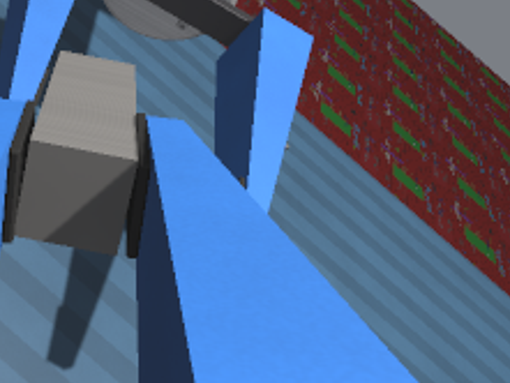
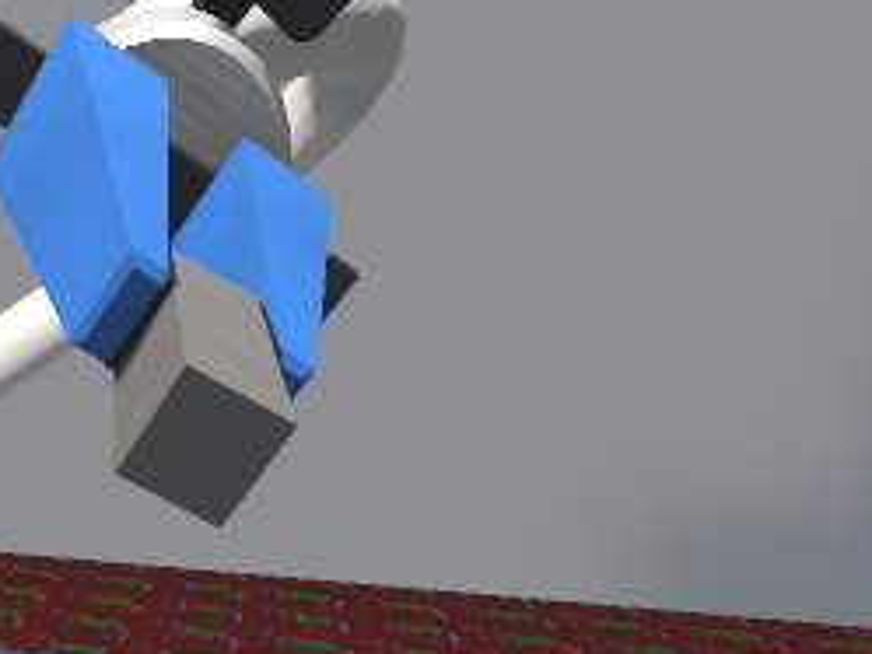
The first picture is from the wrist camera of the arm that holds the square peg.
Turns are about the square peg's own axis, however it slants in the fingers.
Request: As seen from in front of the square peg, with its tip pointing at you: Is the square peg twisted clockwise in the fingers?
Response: no
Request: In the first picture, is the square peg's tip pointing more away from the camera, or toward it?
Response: away
